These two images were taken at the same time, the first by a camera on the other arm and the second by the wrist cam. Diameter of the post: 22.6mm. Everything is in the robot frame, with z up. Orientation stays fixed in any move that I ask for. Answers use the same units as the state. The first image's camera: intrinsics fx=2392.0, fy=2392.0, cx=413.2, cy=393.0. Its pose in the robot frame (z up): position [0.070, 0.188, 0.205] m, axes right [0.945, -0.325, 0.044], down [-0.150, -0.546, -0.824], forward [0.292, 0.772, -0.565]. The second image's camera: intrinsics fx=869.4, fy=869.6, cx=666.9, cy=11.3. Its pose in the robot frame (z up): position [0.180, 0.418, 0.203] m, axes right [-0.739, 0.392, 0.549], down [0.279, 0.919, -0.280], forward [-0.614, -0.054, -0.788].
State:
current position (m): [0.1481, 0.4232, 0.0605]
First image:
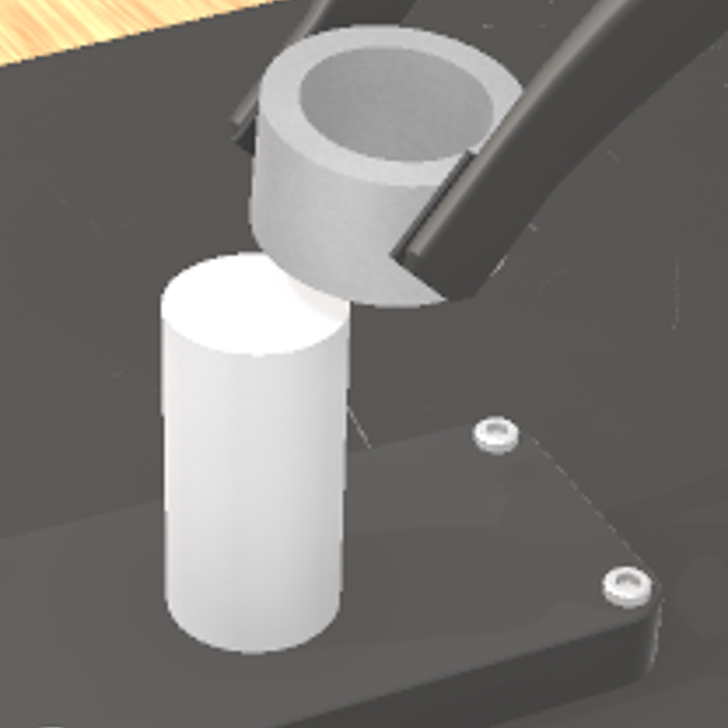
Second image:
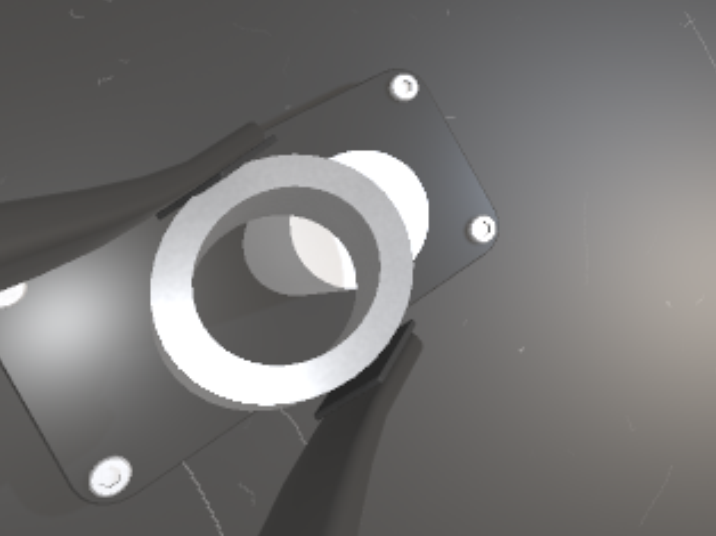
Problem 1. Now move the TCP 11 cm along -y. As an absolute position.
[0.1481, 0.3132, 0.0605]
